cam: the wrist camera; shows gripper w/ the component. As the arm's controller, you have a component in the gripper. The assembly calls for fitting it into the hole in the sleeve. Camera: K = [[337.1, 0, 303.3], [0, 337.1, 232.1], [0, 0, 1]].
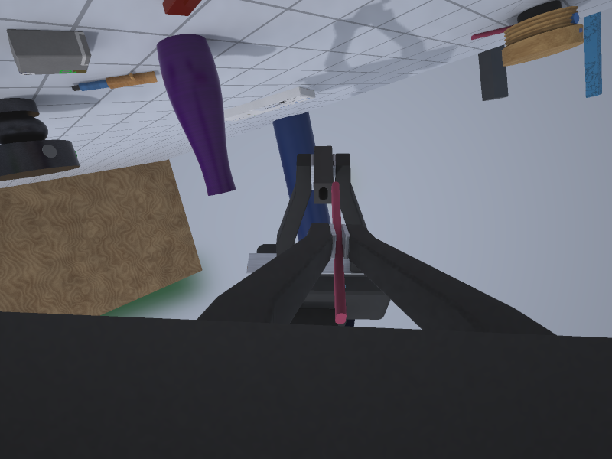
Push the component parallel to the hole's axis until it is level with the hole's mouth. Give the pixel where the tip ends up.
[335, 184]

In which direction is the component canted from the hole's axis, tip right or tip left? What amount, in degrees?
0 degrees

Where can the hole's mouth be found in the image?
[323, 193]

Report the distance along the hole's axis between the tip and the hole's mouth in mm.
2.1 mm

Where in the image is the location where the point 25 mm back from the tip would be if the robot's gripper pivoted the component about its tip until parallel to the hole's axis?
[336, 221]

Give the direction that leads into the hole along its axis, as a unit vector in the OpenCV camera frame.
[0.04, -0.73, 0.68]

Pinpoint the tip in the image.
[335, 187]

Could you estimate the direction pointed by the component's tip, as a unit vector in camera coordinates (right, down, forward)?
[0.04, -0.72, 0.69]

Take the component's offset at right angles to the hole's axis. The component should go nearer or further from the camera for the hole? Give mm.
Further, 6.0 mm.

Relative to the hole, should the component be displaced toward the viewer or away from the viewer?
Away from the viewer

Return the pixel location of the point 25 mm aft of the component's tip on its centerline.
[336, 220]
